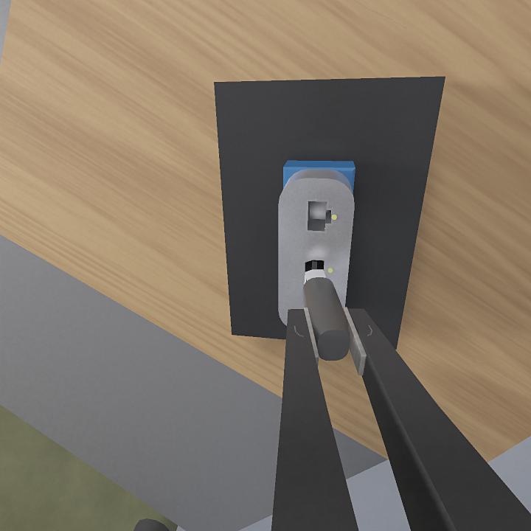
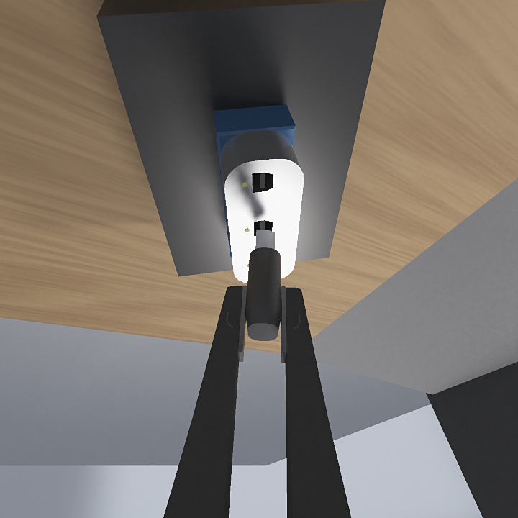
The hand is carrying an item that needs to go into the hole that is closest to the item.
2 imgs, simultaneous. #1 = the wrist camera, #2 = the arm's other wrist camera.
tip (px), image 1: (313, 277)
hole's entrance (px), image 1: (314, 269)
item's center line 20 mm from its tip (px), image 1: (321, 304)
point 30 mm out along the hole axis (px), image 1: (310, 307)
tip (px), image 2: (265, 236)
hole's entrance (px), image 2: (263, 227)
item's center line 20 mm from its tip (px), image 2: (264, 276)
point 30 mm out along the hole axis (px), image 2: (276, 286)
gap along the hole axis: 6 mm
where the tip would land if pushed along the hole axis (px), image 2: (263, 226)
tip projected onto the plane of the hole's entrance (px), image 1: (314, 271)
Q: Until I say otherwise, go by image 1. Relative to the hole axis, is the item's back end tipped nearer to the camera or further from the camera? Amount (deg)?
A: 0°
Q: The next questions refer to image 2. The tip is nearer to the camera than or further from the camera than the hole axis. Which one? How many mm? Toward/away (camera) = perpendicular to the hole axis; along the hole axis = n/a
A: 1 mm nearer
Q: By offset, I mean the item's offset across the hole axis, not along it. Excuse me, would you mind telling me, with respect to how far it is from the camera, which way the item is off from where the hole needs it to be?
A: Too near the camera
